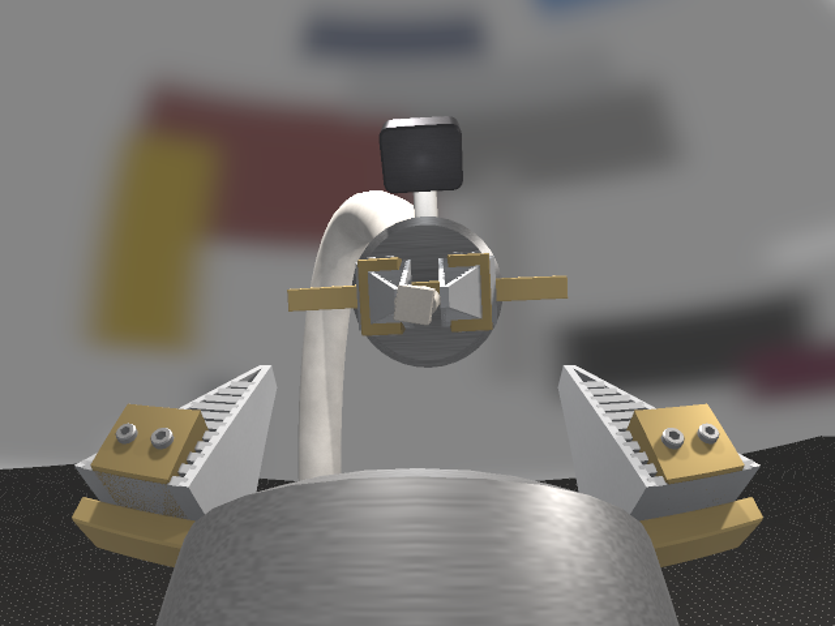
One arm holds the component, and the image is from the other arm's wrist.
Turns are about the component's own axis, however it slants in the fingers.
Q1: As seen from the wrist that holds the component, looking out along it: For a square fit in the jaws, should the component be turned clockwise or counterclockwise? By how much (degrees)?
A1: 11 degrees clockwise
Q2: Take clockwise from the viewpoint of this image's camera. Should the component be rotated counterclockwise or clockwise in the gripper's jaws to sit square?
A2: Counterclockwise
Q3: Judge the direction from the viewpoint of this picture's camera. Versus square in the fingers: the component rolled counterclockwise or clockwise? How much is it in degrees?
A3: 11 degrees clockwise
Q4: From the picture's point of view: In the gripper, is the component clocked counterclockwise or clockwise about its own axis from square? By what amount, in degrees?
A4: 11 degrees clockwise
